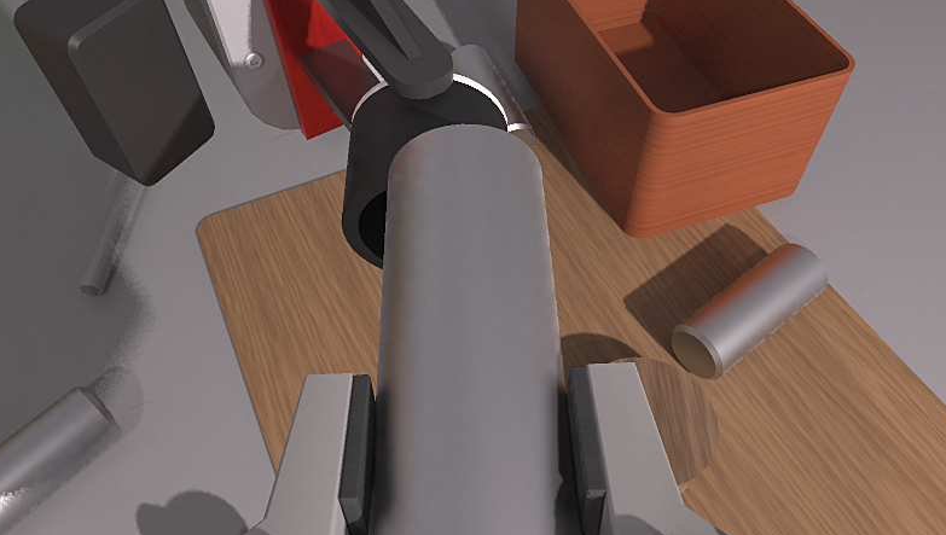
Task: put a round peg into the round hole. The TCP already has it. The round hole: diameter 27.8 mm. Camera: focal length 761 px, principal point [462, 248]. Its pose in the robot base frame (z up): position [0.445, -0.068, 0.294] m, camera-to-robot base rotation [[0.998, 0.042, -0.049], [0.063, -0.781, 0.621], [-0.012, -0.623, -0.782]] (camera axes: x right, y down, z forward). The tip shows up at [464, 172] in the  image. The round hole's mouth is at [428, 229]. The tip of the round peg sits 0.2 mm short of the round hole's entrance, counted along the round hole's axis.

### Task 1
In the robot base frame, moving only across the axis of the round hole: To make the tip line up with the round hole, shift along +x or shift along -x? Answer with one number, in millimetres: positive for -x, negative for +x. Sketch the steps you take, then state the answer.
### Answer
Move right ≈ -6.9 mm, along [1.00, 0.08, -0.02]
Move to the far side ≈ 16.5 mm, along [-0.03, 0.02, -1.00]
x: -6.9 × 1.0 + 16.5 × -0.03 = -7.4 mm
=> 7.4
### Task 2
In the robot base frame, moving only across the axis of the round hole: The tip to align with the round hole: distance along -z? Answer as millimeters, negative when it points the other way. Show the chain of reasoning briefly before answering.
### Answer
Move right ≈ -6.9 mm, along [1.00, 0.08, -0.02]
Move to the far side ≈ 16.5 mm, along [-0.03, 0.02, -1.00]
z: -6.9 × -0.02 + 16.5 × -1.0 = -16.4 mm
=> 16.4
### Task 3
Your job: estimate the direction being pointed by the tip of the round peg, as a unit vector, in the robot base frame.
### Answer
[-0.08, 1.00, 0.02]
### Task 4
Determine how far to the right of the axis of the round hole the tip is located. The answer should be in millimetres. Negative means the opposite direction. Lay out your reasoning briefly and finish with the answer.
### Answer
Tip at [464, 172], round hole at [428, 229]
Gap along the axis ≈ 0.2 mm
Pushed straight in, it lands at [464, 171]
Its miss has a component of 36.4 px right
Scale that way ≈ 5.29 px/mm
Offset = 36.4 / 5.29 = 6.9 mm
=> 6.9
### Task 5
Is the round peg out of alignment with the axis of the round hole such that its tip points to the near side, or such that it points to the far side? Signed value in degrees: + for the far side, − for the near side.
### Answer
0
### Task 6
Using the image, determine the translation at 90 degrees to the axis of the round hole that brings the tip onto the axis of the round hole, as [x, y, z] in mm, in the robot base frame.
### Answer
[-7.3, -0.3, -16.3]
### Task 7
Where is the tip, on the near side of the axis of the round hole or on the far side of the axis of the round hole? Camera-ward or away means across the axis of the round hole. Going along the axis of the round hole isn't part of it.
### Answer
near side
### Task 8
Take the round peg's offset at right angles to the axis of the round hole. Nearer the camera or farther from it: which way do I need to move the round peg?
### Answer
Farther from it.
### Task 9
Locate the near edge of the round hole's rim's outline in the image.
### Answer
[427, 181]
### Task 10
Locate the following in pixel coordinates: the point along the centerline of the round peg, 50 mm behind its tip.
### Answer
[472, 432]
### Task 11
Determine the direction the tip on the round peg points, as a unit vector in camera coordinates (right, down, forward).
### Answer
[-0.02, -0.79, 0.61]
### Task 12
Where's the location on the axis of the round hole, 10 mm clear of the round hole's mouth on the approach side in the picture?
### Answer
[428, 270]
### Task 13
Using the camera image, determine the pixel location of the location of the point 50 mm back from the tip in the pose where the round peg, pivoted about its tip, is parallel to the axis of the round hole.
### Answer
[472, 432]
